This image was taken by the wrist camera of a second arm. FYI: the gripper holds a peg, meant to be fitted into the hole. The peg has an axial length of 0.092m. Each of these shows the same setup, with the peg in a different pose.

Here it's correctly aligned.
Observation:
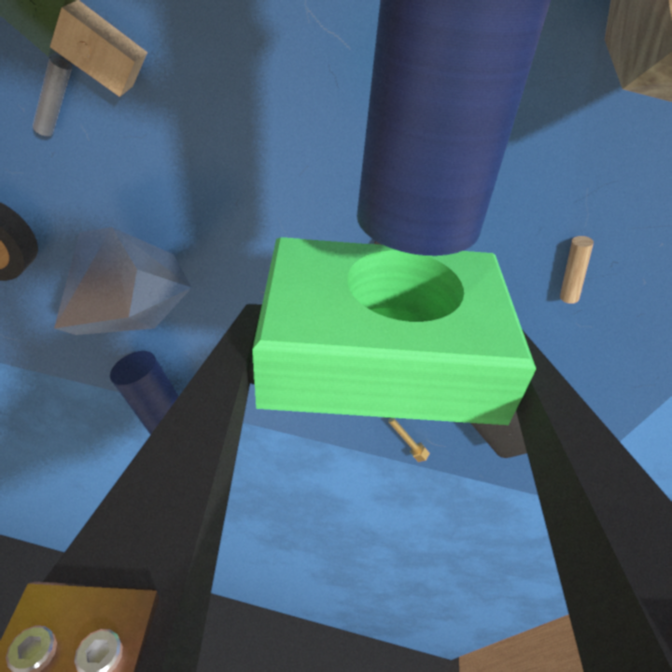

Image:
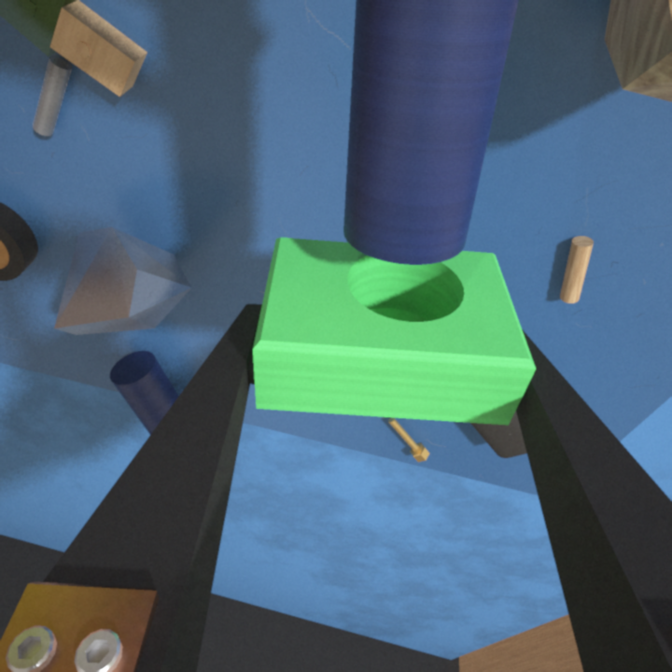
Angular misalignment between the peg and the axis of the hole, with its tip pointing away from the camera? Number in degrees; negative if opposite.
-4.4
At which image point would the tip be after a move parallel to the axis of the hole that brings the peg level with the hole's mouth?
(395, 283)

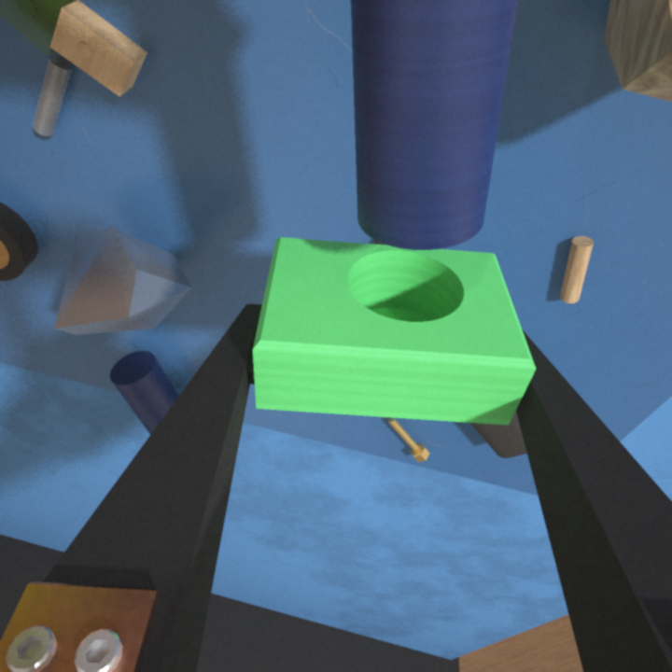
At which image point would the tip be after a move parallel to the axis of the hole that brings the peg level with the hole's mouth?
(406, 283)

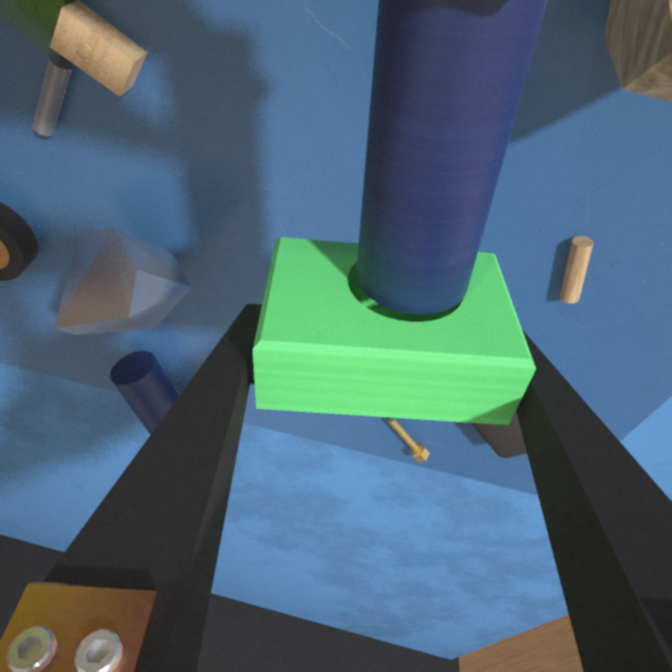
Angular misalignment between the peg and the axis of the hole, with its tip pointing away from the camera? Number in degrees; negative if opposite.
1.3
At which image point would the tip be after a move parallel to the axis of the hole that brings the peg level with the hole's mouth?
(411, 280)

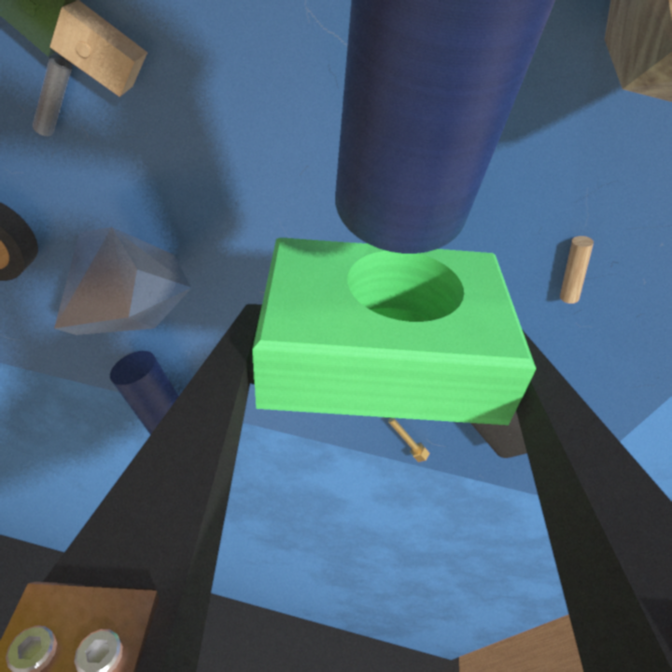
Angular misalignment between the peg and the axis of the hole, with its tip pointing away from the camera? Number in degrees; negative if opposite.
16.2
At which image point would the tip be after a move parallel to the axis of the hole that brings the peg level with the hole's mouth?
(385, 293)

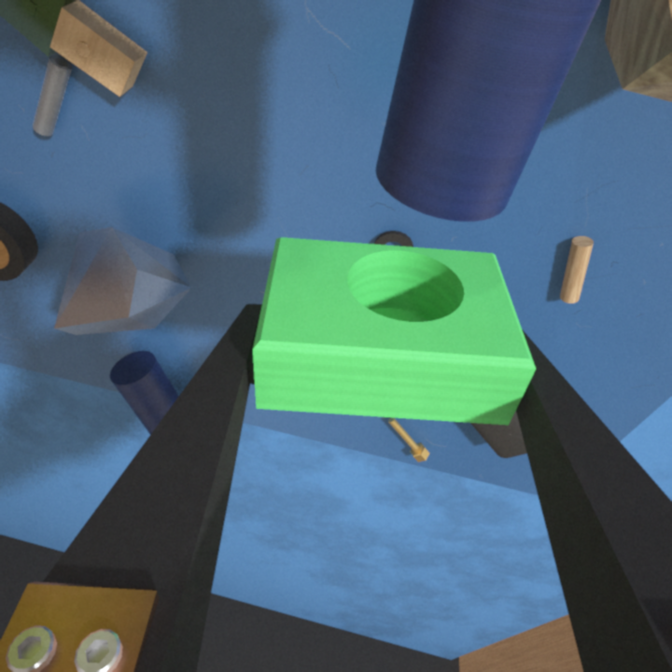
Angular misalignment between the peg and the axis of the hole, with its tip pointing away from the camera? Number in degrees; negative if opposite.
3.4
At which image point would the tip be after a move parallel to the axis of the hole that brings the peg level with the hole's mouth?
(417, 292)
